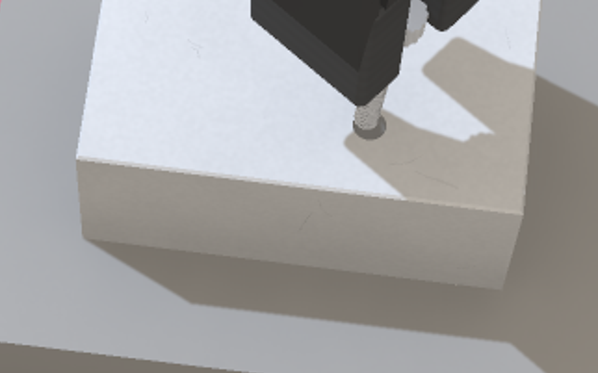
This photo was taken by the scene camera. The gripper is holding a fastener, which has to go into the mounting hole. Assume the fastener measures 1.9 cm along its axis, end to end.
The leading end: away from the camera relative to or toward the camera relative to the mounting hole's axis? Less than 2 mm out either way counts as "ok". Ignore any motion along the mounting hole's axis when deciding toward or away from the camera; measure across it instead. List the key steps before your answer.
Leading end at [365, 120], mounting hole at [369, 125]
Gap along the axis ≈ 0.4 mm
Pushed straight in, it lands at [365, 121]
Its miss has a component of 2.7 px away from the camera
Scale that way ≈ 7.43 px/mm
Offset = 2.7 / 7.43 = 0.4 mm
Answer: ok

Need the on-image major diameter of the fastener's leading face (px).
25 px

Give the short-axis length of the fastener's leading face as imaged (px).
20 px

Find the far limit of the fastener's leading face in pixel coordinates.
[366, 110]

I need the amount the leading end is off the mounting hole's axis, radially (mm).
0.6 mm
